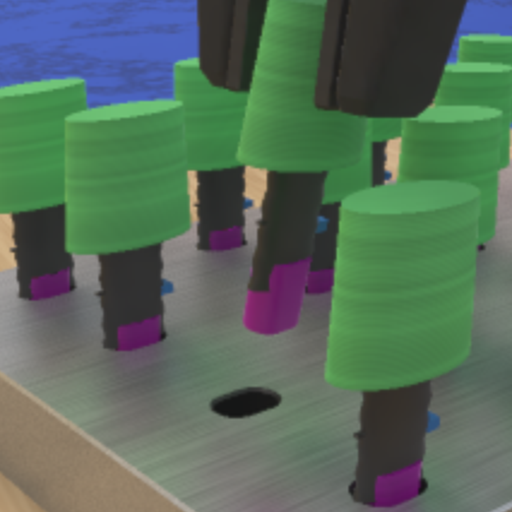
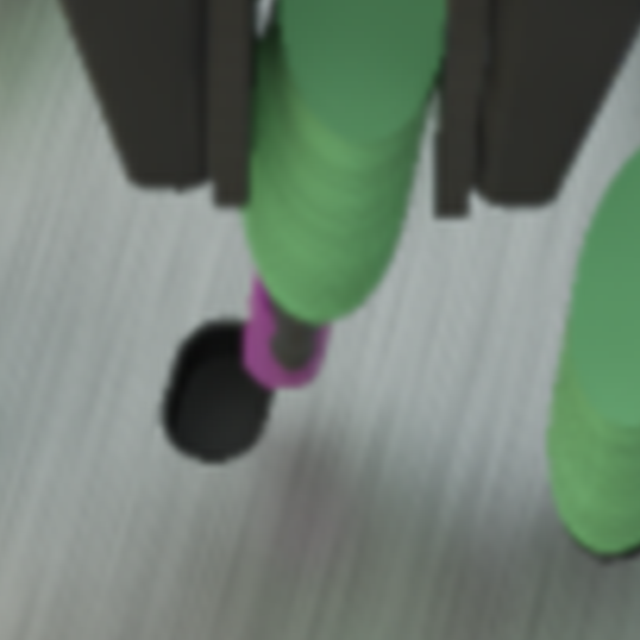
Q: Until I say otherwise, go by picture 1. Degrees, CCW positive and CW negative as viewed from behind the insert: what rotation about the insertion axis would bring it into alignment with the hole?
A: -11.9°
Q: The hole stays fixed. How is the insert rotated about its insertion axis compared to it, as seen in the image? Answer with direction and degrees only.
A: counterclockwise 11.9 degrees
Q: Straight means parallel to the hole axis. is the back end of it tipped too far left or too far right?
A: right
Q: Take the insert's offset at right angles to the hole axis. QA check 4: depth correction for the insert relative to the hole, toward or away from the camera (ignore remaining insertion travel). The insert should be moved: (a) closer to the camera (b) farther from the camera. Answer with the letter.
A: b
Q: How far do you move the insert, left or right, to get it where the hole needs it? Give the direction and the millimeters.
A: 2.6 mm left
